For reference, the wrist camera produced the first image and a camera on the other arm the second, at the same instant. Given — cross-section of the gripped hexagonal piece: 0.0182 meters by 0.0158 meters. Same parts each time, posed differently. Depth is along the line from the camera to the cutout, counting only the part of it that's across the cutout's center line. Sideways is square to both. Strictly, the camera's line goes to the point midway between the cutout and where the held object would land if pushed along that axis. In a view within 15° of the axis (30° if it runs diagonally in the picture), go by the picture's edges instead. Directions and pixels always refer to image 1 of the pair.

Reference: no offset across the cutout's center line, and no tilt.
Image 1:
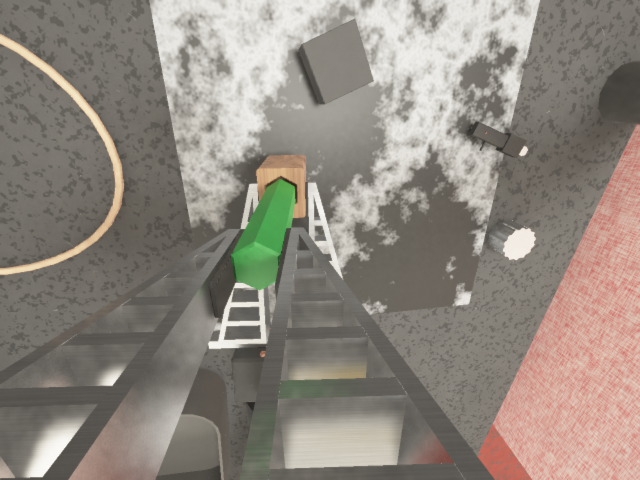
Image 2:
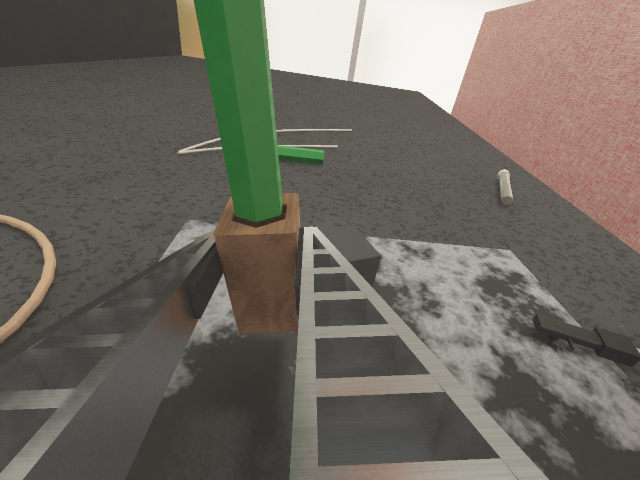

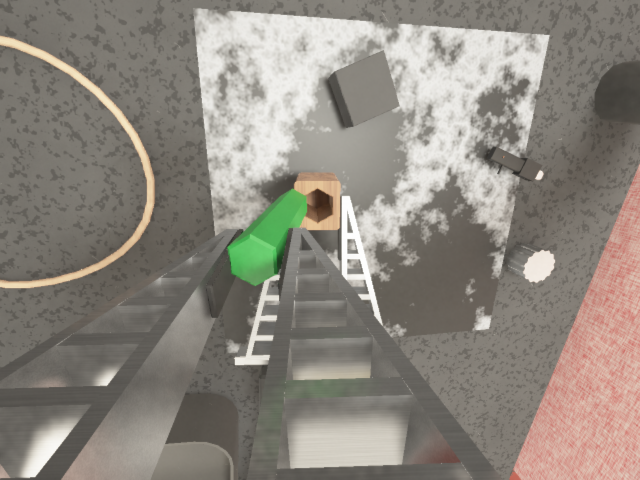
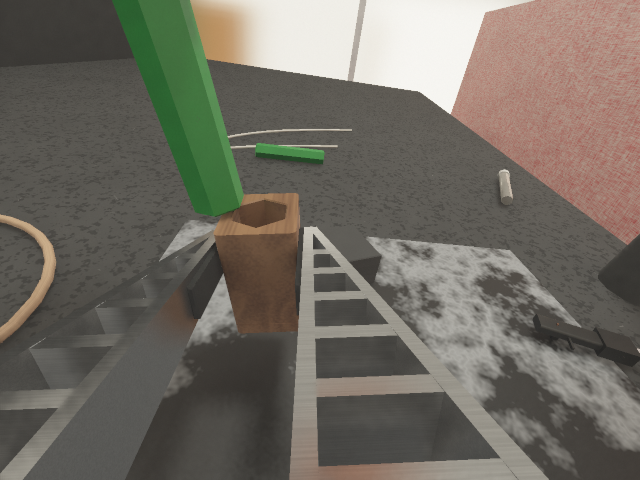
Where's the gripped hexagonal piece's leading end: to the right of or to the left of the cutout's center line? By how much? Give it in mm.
left, 14.2 mm
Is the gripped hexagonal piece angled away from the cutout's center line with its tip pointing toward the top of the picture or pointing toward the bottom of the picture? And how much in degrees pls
up, 1 degree
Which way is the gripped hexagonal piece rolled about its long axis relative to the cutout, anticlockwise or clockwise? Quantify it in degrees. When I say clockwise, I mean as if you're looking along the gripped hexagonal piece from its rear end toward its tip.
anticlockwise, 1 degree
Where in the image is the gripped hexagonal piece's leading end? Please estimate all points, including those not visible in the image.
(293, 203)
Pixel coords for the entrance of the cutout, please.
(317, 206)
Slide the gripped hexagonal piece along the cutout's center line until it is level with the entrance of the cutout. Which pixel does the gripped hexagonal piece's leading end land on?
(293, 203)
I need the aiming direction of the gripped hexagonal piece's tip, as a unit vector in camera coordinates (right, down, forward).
[0.07, -0.32, 0.94]
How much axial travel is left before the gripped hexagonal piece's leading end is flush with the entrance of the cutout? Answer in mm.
1.9 mm

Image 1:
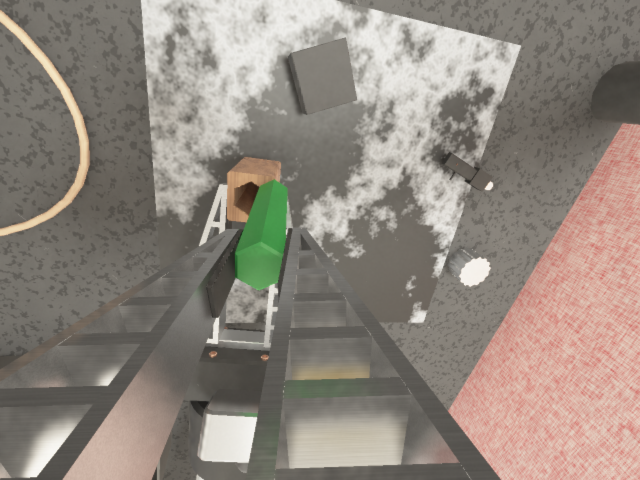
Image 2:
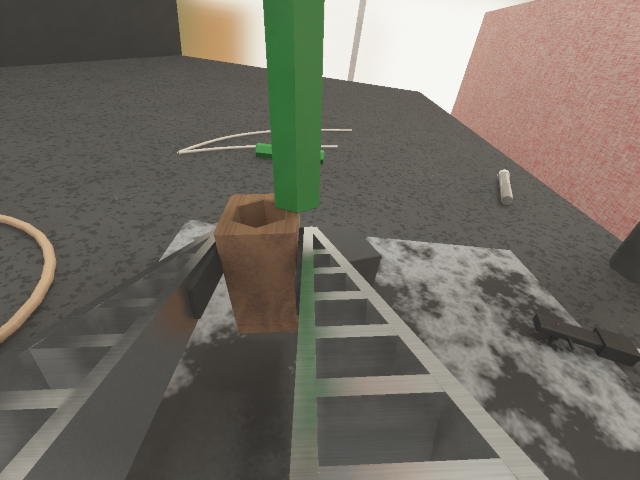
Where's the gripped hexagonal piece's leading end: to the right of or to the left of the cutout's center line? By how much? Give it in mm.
right, 10.9 mm
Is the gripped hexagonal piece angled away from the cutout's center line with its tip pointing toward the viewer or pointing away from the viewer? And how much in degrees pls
away, 2 degrees
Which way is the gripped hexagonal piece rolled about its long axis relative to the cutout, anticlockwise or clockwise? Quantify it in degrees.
anticlockwise, 1 degree
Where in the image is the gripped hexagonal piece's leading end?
(273, 194)
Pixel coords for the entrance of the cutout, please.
(250, 199)
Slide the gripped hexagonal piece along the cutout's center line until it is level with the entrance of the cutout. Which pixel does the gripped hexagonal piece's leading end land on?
(273, 193)
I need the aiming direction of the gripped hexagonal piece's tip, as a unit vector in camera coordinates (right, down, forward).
[-0.09, -0.41, 0.91]
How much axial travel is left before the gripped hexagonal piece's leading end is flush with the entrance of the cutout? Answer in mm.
0.5 mm

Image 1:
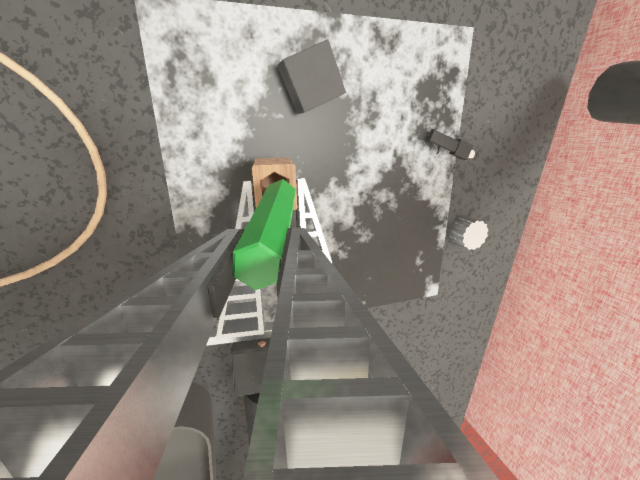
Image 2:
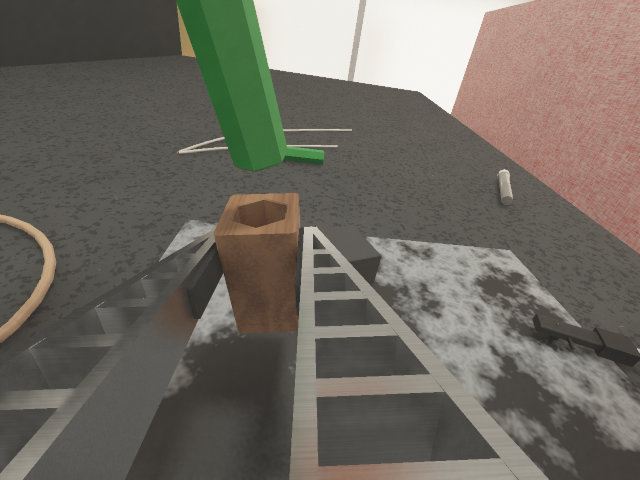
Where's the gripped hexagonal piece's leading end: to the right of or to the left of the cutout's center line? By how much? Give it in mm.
right, 3.0 mm
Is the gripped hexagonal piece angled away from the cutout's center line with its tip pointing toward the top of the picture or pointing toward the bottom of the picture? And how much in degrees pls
up, 4 degrees
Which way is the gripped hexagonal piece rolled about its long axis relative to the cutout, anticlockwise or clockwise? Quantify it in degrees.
clockwise, 9 degrees
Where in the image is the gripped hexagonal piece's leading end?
(281, 194)
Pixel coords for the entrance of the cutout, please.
(275, 188)
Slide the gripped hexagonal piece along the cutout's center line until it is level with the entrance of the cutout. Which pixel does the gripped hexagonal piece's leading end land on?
(280, 188)
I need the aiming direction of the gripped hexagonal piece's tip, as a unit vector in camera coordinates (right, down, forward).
[-0.02, -0.41, 0.91]
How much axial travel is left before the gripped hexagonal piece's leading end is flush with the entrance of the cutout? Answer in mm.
18.8 mm

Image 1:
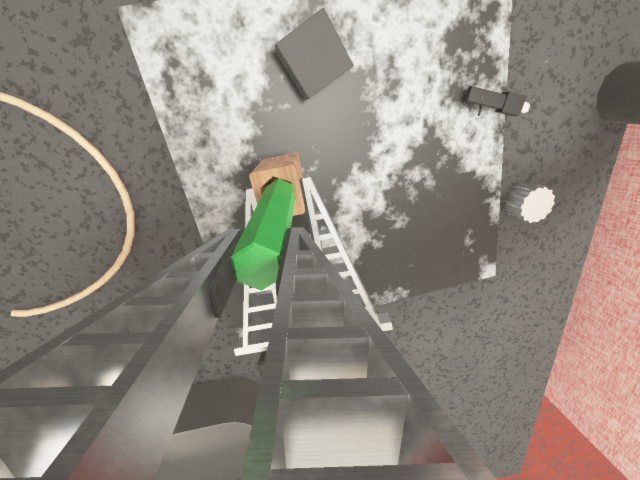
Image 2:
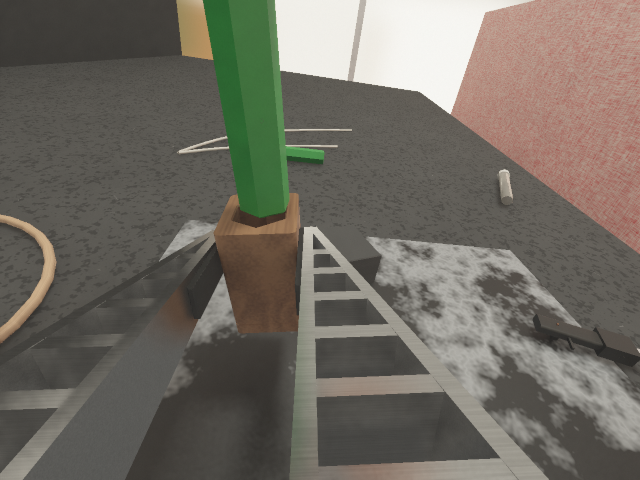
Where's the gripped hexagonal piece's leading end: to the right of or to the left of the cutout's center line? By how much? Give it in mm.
right, 1.5 mm
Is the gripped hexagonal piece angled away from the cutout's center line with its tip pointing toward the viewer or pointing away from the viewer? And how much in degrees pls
0 degrees
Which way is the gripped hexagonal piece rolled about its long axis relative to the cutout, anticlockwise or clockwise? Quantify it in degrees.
clockwise, 7 degrees
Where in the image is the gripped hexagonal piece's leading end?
(280, 193)
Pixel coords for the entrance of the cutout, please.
(277, 194)
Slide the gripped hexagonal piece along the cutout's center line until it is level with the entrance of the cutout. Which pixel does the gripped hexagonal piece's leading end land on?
(281, 192)
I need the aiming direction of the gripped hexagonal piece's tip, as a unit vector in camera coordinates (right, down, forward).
[-0.03, -0.42, 0.91]
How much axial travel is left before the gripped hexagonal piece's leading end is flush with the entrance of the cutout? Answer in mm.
1.6 mm

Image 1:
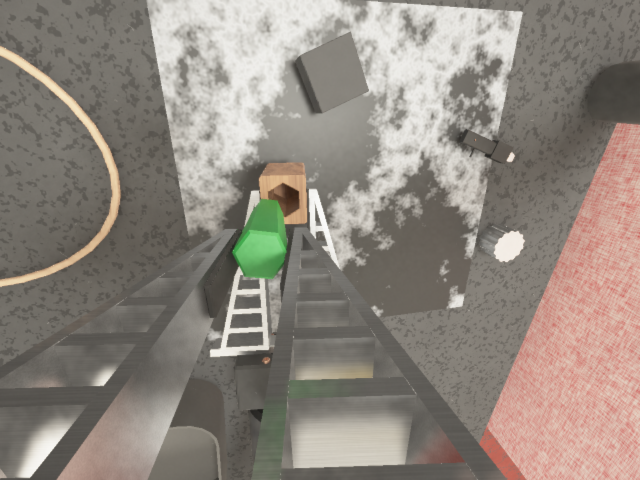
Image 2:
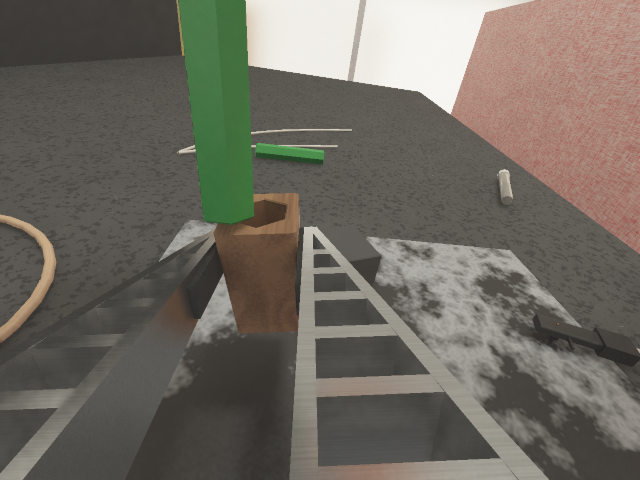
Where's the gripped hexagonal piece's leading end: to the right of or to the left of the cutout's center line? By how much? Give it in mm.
left, 7.5 mm
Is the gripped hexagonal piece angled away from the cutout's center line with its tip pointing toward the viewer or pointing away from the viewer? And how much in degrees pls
away, 9 degrees
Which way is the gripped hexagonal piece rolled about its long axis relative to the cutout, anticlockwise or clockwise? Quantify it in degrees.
anticlockwise, 20 degrees
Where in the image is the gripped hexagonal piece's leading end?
(268, 212)
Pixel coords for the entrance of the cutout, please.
(283, 200)
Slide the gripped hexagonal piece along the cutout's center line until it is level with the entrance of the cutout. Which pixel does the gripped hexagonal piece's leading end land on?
(268, 211)
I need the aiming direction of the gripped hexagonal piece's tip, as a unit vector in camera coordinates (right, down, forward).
[-0.14, -0.24, 0.96]
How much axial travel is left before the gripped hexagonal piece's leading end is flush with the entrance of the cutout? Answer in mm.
2.2 mm
